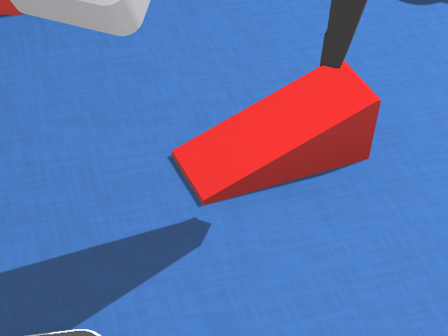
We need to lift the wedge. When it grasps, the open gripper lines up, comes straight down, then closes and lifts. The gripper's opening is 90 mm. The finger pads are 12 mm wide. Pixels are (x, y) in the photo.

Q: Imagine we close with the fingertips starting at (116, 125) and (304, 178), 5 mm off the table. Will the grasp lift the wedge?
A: No
